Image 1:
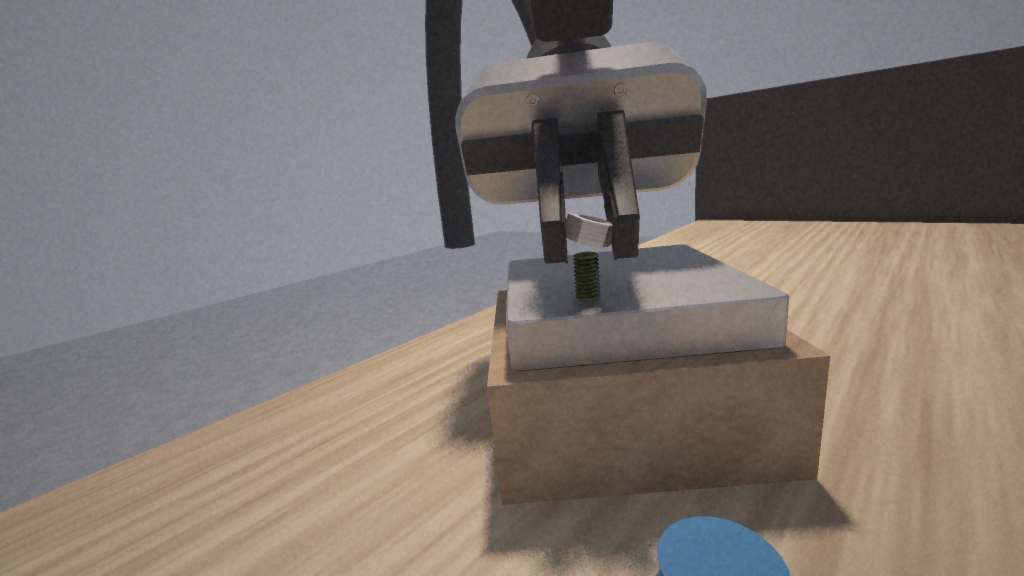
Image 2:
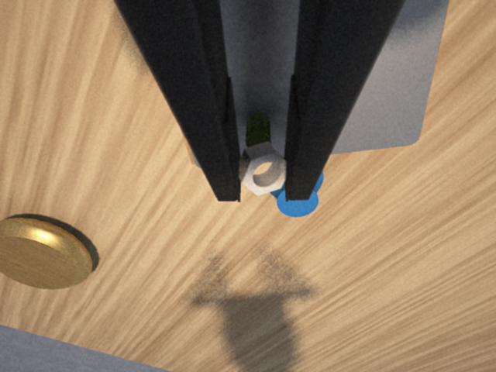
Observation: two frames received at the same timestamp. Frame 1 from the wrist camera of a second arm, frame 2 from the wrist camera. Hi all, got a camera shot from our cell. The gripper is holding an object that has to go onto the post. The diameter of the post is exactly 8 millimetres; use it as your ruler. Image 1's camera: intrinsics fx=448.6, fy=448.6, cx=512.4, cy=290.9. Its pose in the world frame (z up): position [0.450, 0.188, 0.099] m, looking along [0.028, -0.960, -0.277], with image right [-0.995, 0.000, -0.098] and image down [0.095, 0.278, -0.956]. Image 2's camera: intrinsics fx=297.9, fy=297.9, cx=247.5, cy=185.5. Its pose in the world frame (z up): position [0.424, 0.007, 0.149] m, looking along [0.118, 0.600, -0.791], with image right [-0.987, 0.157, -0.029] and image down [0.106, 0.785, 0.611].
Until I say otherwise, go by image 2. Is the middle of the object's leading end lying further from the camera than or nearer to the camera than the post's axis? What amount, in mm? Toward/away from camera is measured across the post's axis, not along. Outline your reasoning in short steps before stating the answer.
Image 2: leading end at (259, 162), post at (258, 143)
Image 1: leading end at (585, 241), post at (585, 254)
Let g be the gap along the axis, d the offset away from image 2's camera, and s the offset to the right in image 2
s ≈ 0.3 mm
In image 2 it looks 5.8 mm out along the axis: 0.49 g + 0.87 d = 5.8
In image 1 it looks 3.8 mm out along the axis: 0.98 g - 0.21 d = 3.8
Solving: g = 4.7 mm, d = 4.0 mm
Answer: further, 4.0 mm
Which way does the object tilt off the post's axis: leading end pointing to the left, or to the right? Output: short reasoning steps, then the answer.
Leading end at (259, 162)
10 mm back along its center line: (270, 181)
If it were straight, that would be at (259, 182)
The difference has a component of 12.0 px to the right
At about 3.67 px/mm, that's 12.0 / 3.67 = 3.3 mm
Its tail end leans asin(3.3 / 10) = 19° that way, so its leading end points to the left
Answer: left
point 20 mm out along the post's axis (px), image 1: (582, 188)
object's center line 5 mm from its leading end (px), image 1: (590, 225)
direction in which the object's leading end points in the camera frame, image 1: [-0.23, 0.92, 0.31]
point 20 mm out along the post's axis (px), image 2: (258, 183)
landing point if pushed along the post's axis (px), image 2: (259, 154)
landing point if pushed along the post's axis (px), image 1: (586, 256)
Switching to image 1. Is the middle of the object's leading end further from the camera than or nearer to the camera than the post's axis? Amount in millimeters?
nearer, 3.9 mm
